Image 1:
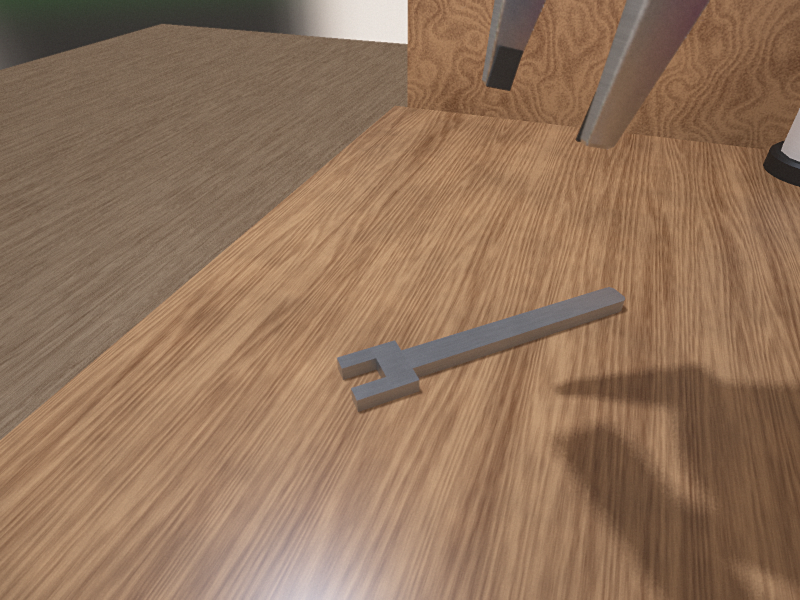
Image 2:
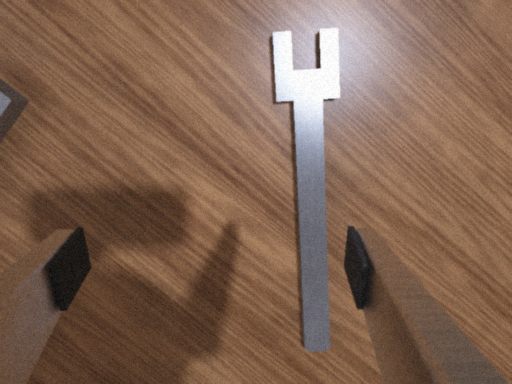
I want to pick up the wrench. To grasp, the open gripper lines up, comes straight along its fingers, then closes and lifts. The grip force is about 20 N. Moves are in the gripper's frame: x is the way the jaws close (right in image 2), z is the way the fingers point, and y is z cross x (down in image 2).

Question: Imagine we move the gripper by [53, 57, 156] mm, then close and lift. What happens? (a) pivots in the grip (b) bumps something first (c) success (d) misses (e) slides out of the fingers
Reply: c

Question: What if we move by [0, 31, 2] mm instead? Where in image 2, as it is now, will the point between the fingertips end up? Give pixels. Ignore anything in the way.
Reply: [221, 333]

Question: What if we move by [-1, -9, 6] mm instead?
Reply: [212, 202]

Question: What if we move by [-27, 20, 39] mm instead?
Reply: [150, 232]

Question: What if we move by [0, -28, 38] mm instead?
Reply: [222, 101]

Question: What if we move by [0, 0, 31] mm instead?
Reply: [224, 193]

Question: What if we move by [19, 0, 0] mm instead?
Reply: [292, 246]

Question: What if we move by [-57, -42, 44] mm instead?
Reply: [33, 51]
